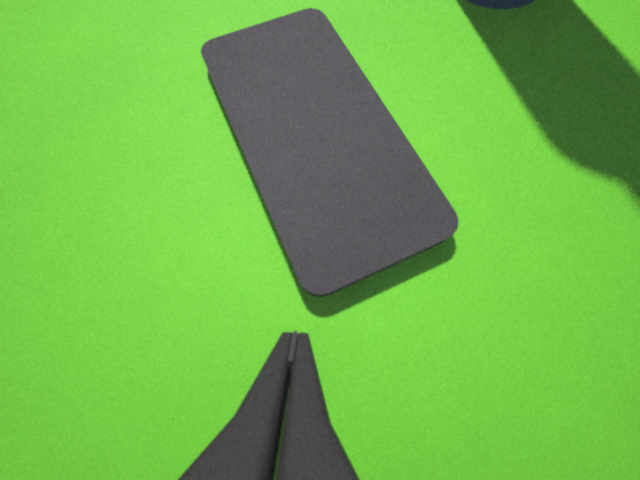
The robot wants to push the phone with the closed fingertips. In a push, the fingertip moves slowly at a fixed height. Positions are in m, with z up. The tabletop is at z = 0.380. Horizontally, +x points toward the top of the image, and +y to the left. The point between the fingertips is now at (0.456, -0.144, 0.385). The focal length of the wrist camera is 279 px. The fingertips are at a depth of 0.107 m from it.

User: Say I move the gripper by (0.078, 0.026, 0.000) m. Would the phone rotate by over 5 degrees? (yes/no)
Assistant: no
